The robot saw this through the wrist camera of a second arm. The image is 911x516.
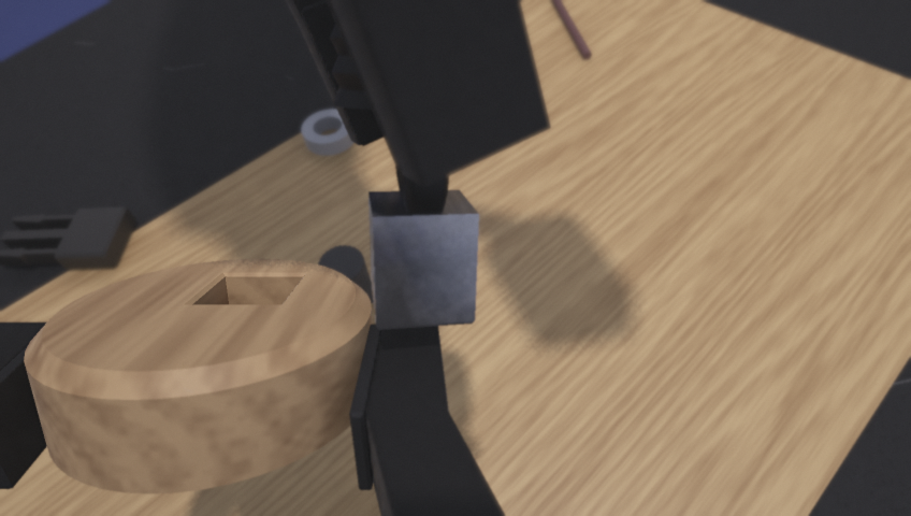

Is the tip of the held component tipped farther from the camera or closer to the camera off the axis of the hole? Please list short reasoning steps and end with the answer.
Tip at x=420, y=307
10 mm back along its center line: x=420, y=244
If it were straight, that would be at x=418, y=243
The difference has a component of 1.0 px closer to the camera
At about 2.21 px/mm, that's 1.0 / 2.21 = 0.5 mm
Its tail end leans asin(0.5 / 10) = 3° that way, so its tip points farther from the camera
Final answer: farther
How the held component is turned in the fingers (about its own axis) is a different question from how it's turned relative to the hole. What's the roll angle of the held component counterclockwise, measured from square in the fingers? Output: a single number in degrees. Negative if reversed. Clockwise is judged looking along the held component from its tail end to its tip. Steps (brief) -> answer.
Across its tip, its midline runs from x=376, y=309 to x=463, y=304
Square in the fingers, that would run from x=377, y=312 to x=461, y=301
So it's rolled about 8° clockwise
Final answer: -8
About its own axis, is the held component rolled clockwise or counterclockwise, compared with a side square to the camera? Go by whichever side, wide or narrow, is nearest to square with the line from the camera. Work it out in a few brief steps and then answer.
Across its tip, its midline runs from x=376, y=309 to x=463, y=304
Square to the camera, that would run from x=376, y=307 to x=463, y=306
So it's rolled about 7° counterclockwise
Final answer: counterclockwise
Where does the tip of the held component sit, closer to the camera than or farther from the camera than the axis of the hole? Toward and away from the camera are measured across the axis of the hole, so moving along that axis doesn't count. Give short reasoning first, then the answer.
Tip at x=420, y=307, hole at x=250, y=287
Gap along the axis ≈ 0.6 mm
Pushed straight in, it lands at x=420, y=310
Its miss has a component of 37.3 px closer to the camera
Scale that way ≈ 2.25 px/mm
Offset = 37.3 / 2.25 = 16.6 mm
Final answer: closer
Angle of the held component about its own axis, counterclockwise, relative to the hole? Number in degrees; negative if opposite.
11
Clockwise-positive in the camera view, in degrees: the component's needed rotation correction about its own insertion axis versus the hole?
11°
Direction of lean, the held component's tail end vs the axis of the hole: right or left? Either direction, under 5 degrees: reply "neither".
neither
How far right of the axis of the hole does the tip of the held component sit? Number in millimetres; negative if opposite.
26.3
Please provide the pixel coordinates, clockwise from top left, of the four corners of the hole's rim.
x=189, y=303, x=224, y=273, x=303, y=273, x=279, y=303
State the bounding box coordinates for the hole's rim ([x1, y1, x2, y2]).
[189, 273, 303, 303]
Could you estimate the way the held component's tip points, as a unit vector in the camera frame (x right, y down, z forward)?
[-0.02, 0.94, 0.35]
